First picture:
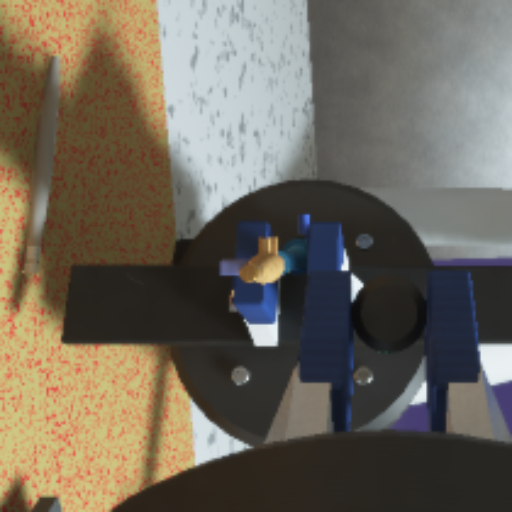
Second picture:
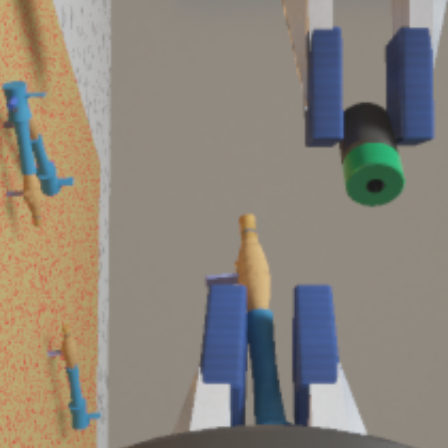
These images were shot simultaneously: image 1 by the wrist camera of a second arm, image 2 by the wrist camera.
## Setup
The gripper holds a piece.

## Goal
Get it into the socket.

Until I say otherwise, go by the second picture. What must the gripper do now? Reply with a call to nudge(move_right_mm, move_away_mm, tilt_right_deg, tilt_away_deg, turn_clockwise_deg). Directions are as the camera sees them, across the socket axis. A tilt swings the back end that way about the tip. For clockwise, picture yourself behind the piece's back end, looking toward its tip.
nudge(28.6, -5.9, -4, -11, 0)

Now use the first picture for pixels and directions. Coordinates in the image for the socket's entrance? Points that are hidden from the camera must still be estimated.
(389, 319)

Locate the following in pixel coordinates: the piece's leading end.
(247, 273)

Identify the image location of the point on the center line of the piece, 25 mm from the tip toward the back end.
(277, 263)

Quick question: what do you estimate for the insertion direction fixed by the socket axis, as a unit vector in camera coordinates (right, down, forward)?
[0.00, -0.25, -0.97]

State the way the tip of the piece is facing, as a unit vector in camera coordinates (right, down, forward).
[-0.10, -0.07, -0.99]

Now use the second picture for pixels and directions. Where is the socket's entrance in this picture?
(375, 186)

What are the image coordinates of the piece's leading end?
(246, 218)

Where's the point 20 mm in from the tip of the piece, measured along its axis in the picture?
(256, 297)

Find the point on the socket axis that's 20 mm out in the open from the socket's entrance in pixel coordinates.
(388, 254)

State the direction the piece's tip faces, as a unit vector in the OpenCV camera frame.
[-0.12, -0.77, 0.63]

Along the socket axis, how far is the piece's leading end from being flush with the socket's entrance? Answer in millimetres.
0.5 mm

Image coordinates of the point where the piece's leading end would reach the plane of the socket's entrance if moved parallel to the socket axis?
(246, 216)

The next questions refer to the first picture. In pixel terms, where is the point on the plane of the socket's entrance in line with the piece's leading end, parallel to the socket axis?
(247, 273)

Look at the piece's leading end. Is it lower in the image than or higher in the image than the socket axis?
higher

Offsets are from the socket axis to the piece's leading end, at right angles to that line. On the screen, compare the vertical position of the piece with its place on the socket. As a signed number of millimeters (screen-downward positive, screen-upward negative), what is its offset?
-8.8 mm
